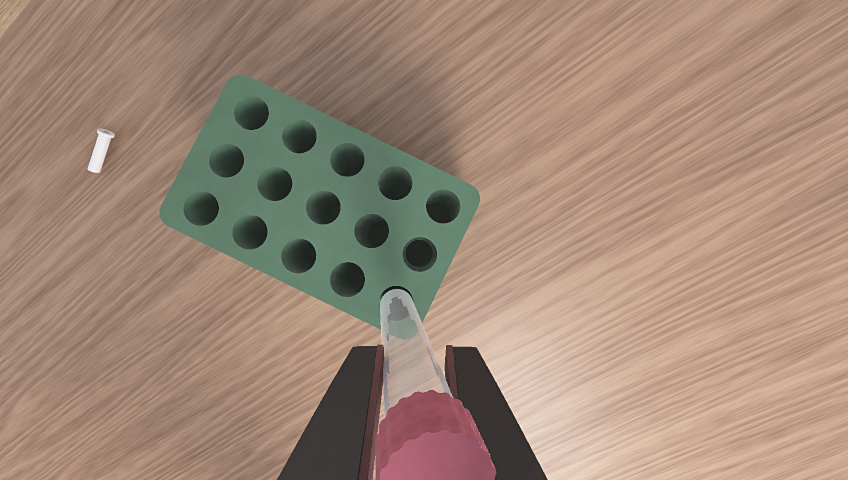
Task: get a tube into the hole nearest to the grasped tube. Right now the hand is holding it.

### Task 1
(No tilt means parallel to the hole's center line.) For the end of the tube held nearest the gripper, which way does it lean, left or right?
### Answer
right

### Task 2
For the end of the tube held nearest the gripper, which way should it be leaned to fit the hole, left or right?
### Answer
left

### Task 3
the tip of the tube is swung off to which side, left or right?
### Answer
left

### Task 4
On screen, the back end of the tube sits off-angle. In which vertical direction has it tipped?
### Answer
Down

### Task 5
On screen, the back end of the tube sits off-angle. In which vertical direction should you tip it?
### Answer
Up
